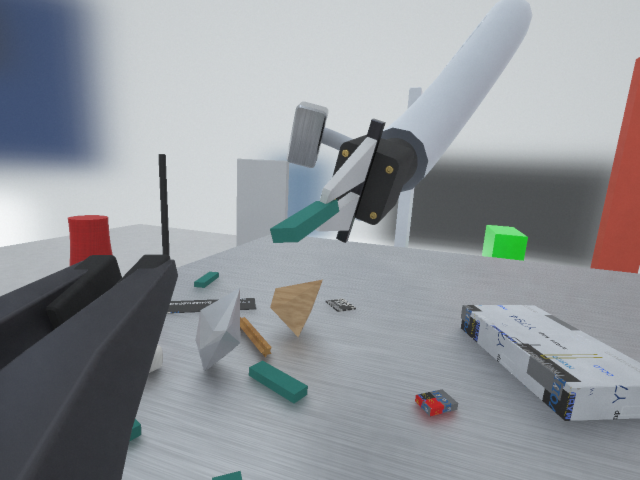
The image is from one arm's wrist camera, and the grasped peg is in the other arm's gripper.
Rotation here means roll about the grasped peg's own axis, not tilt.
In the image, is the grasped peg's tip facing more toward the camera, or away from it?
Toward
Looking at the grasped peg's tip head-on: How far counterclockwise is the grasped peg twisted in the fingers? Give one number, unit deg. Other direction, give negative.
27
